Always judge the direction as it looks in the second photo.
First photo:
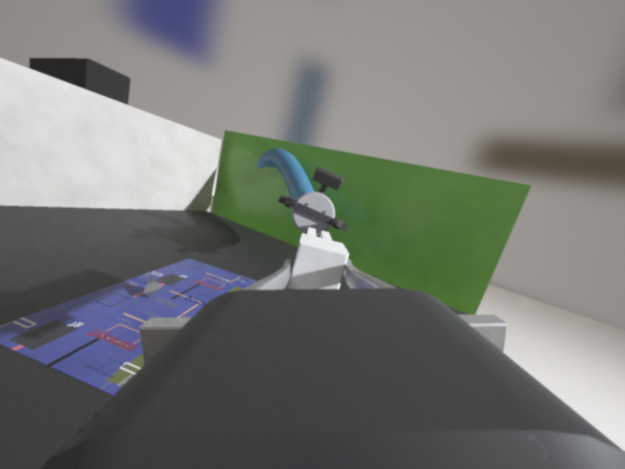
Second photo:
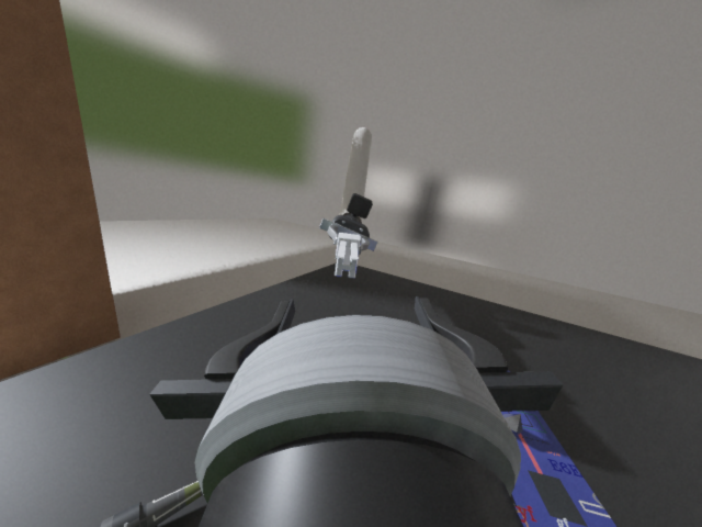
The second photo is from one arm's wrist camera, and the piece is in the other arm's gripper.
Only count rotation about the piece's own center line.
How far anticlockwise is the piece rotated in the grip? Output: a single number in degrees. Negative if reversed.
15.2

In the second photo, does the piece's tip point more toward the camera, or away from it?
Toward
